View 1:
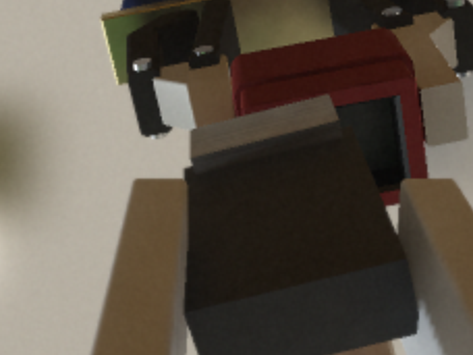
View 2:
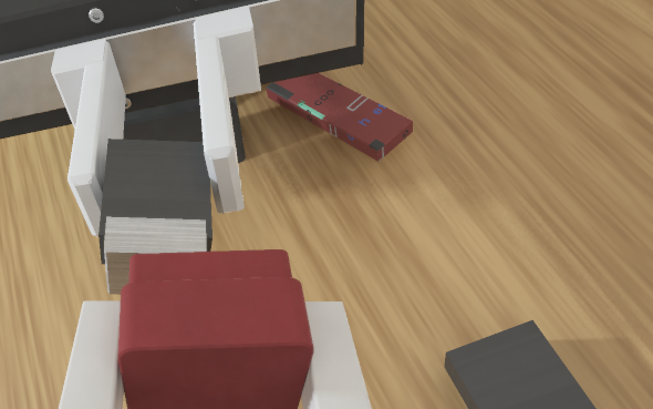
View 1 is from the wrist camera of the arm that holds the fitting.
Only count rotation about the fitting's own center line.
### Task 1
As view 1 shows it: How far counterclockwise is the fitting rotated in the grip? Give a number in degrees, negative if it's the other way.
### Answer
15

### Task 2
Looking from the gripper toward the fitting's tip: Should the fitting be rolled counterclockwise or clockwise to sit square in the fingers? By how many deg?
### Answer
clockwise, 15°

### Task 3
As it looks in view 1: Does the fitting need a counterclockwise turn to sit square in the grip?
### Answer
no

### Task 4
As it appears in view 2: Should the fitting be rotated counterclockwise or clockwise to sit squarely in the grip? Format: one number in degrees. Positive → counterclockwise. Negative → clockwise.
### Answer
15
